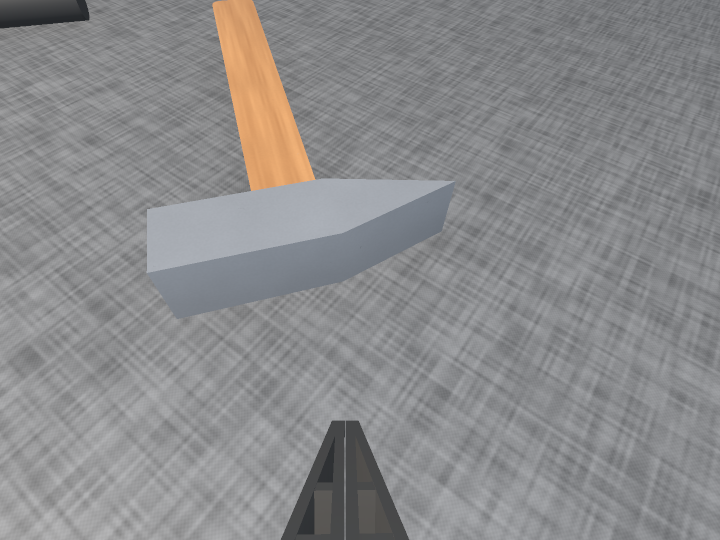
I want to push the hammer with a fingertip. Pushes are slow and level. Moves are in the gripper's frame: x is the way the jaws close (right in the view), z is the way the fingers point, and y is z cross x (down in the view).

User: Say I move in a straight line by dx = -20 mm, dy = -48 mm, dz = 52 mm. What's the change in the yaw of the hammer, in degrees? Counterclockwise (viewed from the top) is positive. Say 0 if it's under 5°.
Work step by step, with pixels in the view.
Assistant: The push goes from [345, 446] to [284, 215].
In the view, it goes mostly up.
The center of mass is at [282, 220]. Projected to the push's height, it's at [279, 203].
The push's line passes through the center of mass.
Pushing up, through the center of mass, slides it with almost no turn.
Answer: 0

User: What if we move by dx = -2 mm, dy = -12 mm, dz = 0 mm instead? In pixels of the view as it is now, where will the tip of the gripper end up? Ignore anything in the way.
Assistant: [336, 398]

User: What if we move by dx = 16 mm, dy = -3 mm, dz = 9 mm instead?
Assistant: [412, 411]
